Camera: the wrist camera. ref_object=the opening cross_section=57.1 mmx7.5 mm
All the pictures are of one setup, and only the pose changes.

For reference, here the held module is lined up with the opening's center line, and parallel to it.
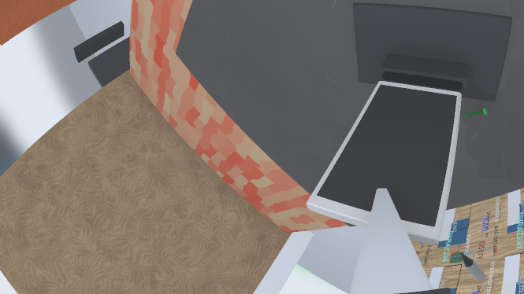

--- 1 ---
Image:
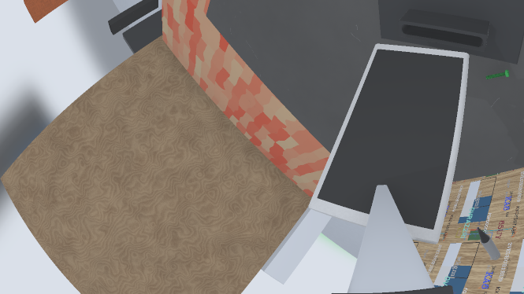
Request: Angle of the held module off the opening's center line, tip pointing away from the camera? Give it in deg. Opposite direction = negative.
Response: -10
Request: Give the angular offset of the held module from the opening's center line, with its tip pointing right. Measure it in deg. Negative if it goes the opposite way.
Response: -12
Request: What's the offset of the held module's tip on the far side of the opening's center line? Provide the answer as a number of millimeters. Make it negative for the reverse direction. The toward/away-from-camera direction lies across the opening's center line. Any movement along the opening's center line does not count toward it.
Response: -2.2
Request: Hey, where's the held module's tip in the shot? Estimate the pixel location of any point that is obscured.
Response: (421, 50)
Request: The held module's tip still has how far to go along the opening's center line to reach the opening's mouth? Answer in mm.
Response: 31.1 mm
